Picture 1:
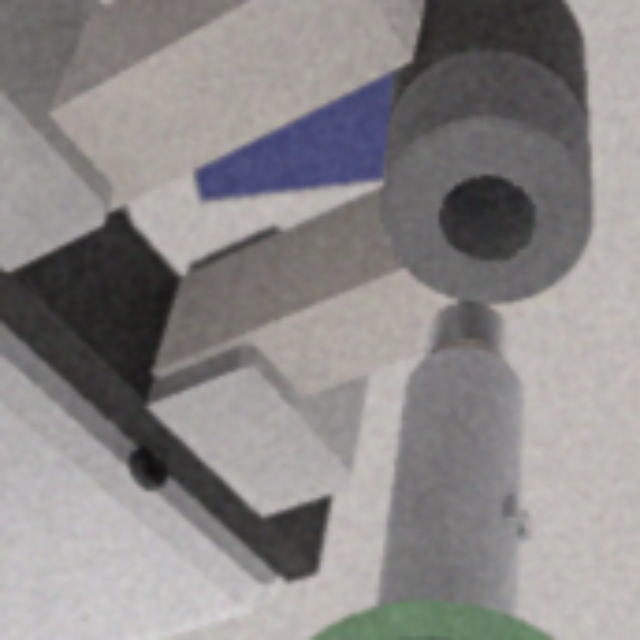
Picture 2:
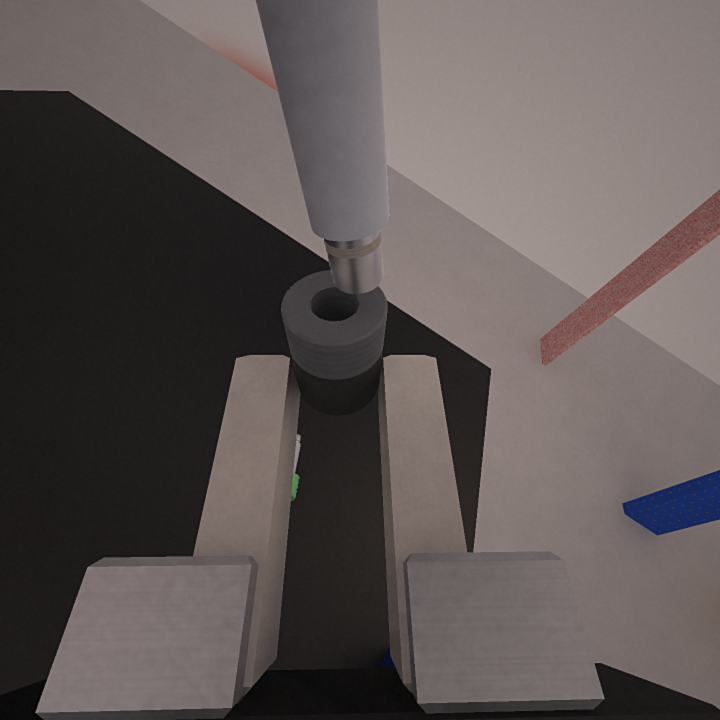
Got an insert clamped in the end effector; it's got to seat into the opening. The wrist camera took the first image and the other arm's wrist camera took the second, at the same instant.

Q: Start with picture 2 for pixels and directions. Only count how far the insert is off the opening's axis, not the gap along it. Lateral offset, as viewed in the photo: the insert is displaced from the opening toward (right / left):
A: Right
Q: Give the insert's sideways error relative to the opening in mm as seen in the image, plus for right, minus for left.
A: +3.6 mm
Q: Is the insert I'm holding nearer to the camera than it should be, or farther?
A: It's nearer than it should be.
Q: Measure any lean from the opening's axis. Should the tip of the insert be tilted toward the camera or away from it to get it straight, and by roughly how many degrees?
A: Away from the camera, 3.1°
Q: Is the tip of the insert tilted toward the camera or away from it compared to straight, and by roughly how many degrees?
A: Toward the camera, 3.1°
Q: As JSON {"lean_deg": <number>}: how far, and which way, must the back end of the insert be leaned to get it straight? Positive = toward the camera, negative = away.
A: {"lean_deg": 3.1}
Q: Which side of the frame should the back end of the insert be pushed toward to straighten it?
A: Right
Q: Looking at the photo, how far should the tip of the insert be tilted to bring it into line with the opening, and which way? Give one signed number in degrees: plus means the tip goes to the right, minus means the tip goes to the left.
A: -7.7°
